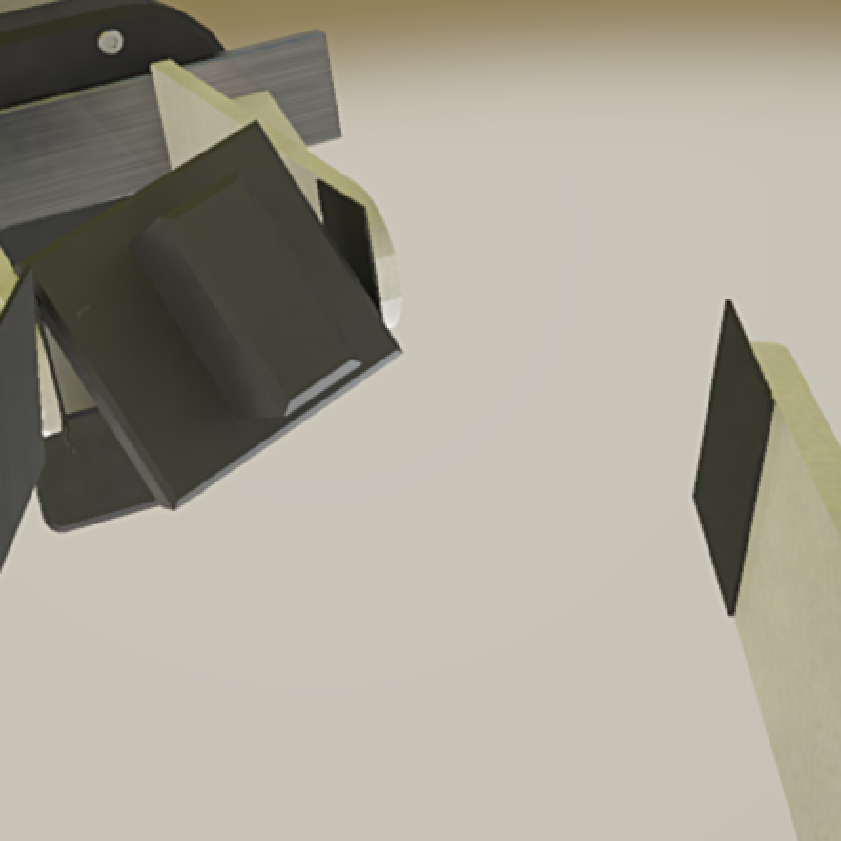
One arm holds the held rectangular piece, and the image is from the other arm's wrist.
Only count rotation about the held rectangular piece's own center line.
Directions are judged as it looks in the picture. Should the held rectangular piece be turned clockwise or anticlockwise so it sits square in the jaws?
clockwise
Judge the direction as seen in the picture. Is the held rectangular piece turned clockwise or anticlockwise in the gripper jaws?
anticlockwise
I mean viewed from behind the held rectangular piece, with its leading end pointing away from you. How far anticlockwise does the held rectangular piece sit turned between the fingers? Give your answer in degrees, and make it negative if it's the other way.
-16
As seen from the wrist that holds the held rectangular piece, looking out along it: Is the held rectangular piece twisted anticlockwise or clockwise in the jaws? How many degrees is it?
16° clockwise
